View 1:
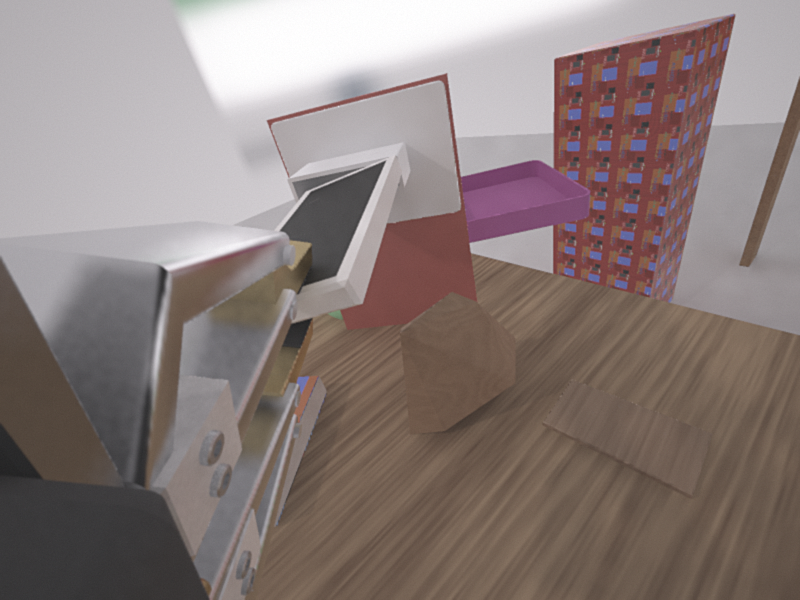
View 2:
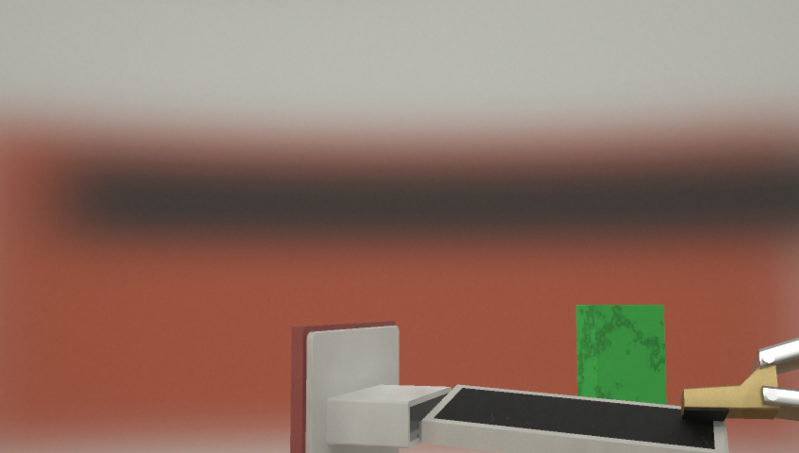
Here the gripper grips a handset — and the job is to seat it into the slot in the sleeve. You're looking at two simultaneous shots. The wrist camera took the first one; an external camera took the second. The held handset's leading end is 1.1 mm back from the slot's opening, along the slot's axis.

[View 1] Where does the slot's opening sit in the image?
(345, 183)
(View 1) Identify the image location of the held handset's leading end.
(353, 180)
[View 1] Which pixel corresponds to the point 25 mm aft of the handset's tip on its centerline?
(342, 198)
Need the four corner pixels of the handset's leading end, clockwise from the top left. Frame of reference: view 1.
(310, 192), (394, 157), (399, 168), (315, 202)
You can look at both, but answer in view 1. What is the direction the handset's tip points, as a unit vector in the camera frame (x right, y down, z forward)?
[0.10, -0.61, 0.78]
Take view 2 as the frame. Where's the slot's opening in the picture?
(431, 415)
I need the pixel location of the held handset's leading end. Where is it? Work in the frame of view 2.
(437, 411)
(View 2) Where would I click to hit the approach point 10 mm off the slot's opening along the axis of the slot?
(453, 416)
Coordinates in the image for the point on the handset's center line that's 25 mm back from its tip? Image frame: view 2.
(493, 417)
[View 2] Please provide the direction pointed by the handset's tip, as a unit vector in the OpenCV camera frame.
[-0.95, -0.04, 0.31]
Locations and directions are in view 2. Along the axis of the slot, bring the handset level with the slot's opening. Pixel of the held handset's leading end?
(435, 411)
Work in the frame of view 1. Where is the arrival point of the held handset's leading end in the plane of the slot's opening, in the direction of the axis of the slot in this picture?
(353, 180)
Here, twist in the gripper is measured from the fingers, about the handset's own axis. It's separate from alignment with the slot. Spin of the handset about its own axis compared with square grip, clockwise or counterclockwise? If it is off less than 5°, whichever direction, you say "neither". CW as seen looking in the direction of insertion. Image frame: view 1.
counterclockwise
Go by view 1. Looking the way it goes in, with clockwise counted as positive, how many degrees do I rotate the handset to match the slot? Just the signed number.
+10
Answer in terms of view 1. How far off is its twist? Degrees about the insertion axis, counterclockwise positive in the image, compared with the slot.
+10
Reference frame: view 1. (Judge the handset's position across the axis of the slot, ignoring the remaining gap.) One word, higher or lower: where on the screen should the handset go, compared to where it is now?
lower
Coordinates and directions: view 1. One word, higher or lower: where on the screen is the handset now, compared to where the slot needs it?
higher
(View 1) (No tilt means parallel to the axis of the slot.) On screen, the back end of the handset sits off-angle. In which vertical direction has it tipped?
Down
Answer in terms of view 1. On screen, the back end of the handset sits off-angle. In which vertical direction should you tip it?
Up
